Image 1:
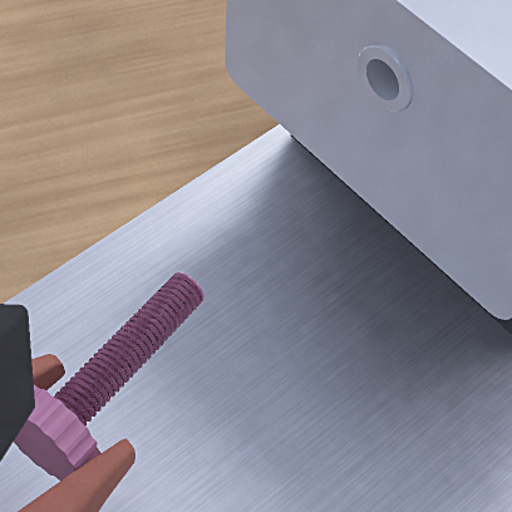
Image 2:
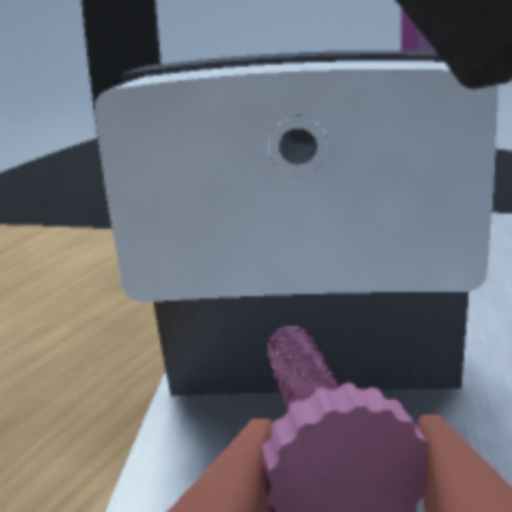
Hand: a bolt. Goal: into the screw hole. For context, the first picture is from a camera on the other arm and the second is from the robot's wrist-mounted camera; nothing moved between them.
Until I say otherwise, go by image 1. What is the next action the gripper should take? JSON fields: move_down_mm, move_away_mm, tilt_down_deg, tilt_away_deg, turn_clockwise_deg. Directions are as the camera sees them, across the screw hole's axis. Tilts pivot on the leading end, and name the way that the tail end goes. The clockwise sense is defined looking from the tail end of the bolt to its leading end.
{"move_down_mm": -13.8, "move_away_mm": -28.1, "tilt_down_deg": -9, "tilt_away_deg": 12, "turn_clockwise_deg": 0}
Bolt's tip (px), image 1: (189,287)
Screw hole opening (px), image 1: (382,80)
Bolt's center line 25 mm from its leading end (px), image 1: (122,355)
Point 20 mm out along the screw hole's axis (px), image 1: (319,122)
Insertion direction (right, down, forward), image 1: [0.76, -0.57, 0.32]
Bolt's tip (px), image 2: (290,346)
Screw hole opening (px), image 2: (298,146)
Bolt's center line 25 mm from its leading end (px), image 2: (312,396)
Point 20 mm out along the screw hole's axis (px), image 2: (293,161)
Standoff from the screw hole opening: 59 mm
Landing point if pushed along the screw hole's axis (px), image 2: (302,252)
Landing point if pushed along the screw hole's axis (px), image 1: (360,163)

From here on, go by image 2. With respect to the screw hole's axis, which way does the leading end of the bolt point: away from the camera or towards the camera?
Away

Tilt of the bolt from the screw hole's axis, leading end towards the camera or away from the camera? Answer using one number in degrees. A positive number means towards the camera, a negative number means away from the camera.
-9.4

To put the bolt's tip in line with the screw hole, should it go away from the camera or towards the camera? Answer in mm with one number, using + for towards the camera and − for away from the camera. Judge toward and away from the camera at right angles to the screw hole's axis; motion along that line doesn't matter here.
31

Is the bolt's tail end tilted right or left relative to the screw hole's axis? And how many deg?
11.1° right

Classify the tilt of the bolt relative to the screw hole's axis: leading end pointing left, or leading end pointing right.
Left
